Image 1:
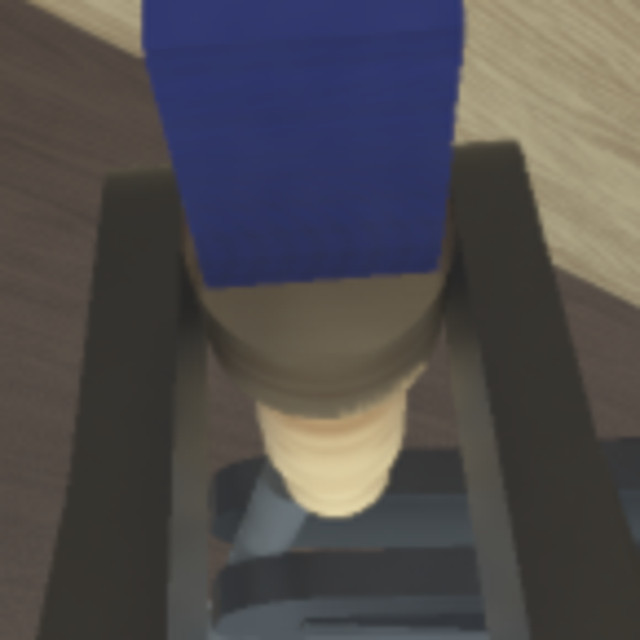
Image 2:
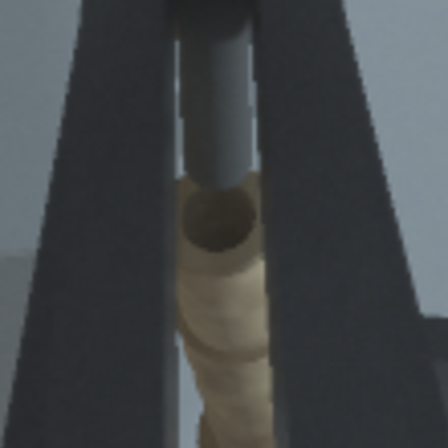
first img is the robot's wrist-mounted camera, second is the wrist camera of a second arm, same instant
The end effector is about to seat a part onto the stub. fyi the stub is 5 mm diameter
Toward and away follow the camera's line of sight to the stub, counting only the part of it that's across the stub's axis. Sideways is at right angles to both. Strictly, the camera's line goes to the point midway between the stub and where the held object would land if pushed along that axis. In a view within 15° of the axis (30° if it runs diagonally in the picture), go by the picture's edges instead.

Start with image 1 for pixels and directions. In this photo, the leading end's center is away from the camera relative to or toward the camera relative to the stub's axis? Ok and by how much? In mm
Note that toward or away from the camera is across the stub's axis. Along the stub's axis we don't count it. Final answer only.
away, 2 mm

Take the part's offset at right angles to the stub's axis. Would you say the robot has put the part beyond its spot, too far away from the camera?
Yes

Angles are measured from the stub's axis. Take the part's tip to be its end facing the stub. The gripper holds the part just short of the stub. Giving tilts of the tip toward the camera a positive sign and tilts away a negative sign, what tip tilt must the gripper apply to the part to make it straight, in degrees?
+10°

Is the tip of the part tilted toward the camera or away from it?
away

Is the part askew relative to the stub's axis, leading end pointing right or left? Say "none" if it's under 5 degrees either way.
right

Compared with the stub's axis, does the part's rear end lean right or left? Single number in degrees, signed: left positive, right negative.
+7
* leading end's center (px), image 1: [335, 462]
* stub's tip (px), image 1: [293, 472]
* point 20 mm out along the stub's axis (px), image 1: [331, 384]
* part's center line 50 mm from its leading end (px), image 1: [322, 272]
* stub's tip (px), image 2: [217, 161]
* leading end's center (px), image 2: [218, 216]
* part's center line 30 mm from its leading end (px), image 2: [259, 375]
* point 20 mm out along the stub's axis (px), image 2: [222, 322]
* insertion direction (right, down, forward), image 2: [0.00, -0.78, -0.62]
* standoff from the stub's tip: 2 mm
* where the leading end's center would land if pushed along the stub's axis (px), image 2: [217, 198]
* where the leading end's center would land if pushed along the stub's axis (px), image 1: [331, 470]

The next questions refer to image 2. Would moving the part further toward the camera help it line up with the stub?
No

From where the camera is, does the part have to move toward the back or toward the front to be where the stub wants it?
back

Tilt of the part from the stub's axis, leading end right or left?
left

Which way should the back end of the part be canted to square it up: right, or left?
It should be canted left.
